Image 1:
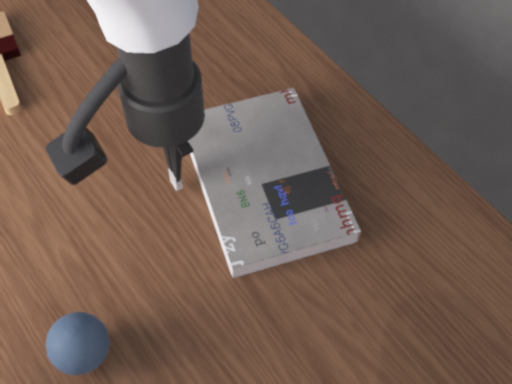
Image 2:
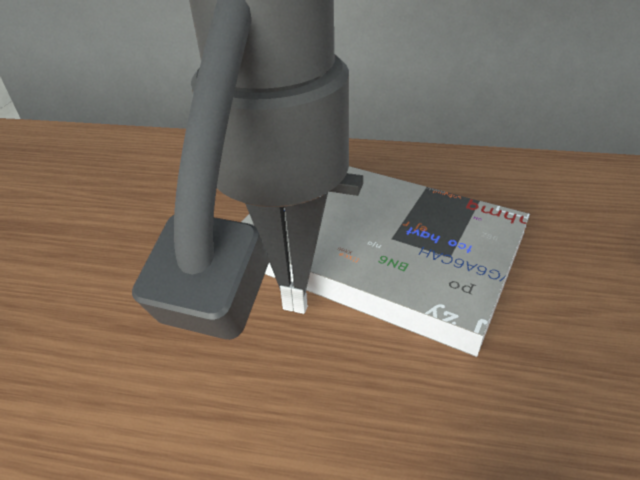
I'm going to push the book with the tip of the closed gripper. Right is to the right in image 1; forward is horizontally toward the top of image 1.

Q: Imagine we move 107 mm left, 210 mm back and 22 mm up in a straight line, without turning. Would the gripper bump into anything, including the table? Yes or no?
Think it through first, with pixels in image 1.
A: Path of the gripper's tip: [176, 184] to [34, 372]
Height above the table: 10 mm to 32 mm
After 165 mm, a finger hits the ball at [83, 314].
Answer: Yes
